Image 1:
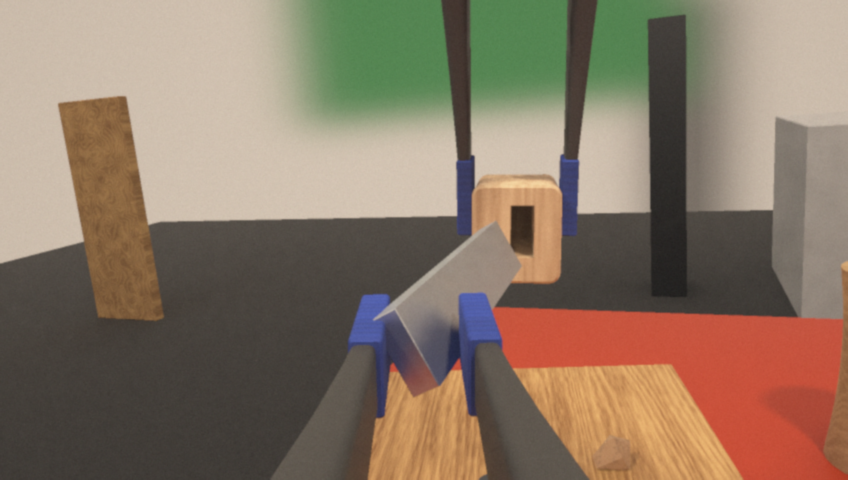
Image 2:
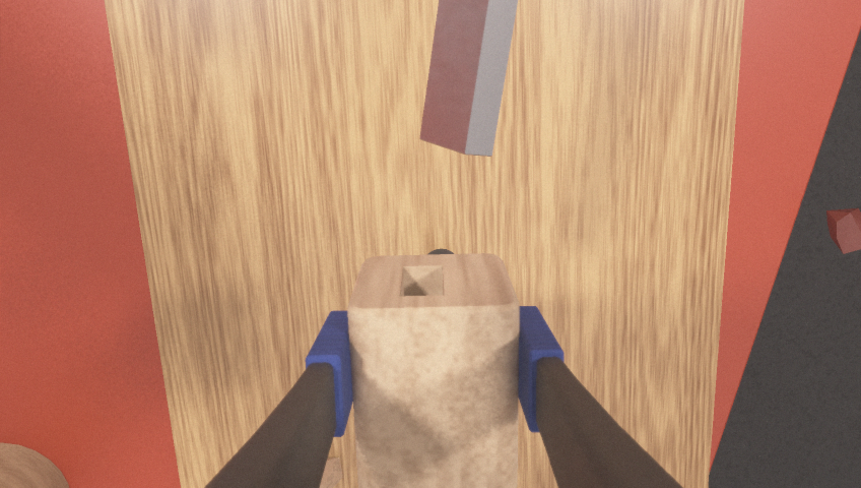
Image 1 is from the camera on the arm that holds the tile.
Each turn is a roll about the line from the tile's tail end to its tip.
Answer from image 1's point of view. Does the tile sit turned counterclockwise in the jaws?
Yes
